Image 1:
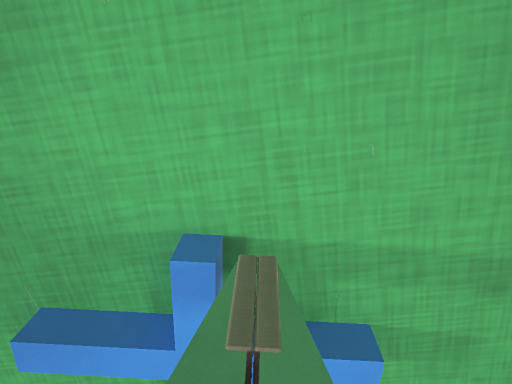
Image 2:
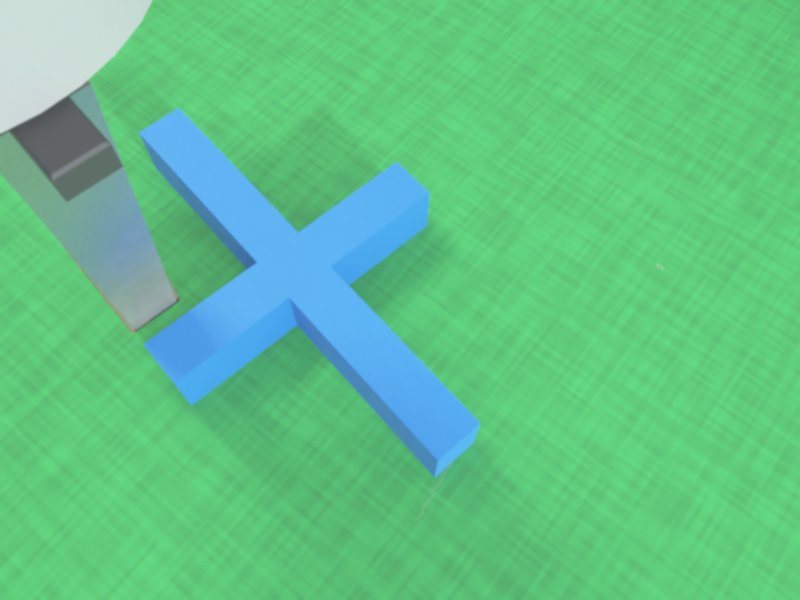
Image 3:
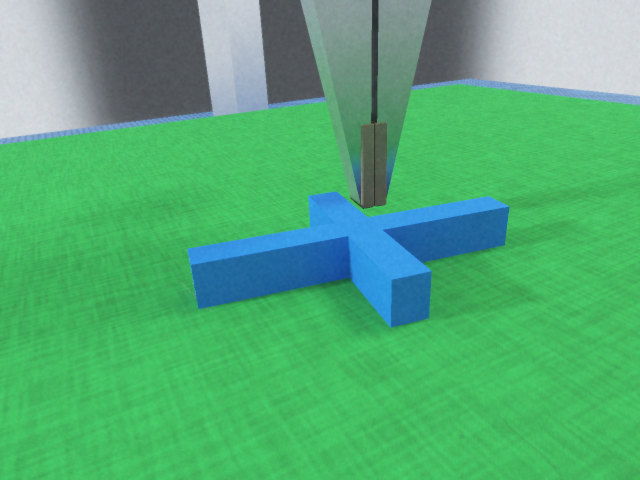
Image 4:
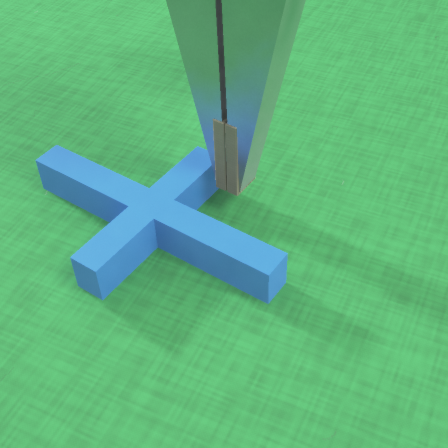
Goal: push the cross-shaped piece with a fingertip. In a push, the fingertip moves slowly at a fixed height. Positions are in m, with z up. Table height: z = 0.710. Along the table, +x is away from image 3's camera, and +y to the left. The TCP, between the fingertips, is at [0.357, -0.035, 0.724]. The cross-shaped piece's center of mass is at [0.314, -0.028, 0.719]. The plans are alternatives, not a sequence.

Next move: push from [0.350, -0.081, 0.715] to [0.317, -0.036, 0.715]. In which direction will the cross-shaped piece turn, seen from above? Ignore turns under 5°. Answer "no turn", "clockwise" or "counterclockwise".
clockwise

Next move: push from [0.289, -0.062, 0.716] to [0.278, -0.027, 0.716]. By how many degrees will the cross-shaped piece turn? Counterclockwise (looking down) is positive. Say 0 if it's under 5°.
-25

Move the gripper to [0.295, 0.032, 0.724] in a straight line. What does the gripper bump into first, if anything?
The cross-shaped piece

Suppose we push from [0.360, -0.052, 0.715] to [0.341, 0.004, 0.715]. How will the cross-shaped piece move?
It slides, and turns counterclockwise by about 35° (seen from above).

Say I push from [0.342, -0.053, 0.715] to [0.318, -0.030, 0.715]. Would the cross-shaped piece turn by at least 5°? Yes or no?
No

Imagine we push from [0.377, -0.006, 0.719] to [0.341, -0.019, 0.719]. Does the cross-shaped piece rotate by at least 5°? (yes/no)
no

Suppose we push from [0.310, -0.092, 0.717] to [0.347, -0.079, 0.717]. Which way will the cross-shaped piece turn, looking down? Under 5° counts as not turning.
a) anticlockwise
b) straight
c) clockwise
a

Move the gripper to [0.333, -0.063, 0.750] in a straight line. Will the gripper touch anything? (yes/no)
no

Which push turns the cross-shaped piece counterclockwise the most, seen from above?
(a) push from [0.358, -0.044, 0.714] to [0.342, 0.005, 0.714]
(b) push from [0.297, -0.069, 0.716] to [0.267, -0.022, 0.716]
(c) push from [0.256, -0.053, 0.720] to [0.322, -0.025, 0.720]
(a)

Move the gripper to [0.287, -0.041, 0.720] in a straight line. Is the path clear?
No

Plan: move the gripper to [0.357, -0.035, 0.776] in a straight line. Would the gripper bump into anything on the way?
No.

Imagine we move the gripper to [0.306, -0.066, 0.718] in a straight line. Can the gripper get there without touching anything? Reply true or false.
false

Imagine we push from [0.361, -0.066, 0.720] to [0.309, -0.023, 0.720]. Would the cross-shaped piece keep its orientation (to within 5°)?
Yes.

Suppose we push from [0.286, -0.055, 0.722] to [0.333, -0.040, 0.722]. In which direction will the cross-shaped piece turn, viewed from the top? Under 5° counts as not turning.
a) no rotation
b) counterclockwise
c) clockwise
b

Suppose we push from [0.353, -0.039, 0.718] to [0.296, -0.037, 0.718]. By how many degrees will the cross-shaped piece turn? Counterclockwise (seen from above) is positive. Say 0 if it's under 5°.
-18

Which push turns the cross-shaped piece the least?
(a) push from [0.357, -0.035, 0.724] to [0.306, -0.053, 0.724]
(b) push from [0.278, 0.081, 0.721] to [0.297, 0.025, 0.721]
(b)

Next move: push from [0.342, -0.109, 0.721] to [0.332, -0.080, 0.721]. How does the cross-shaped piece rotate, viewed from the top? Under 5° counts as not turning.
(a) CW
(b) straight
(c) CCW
b
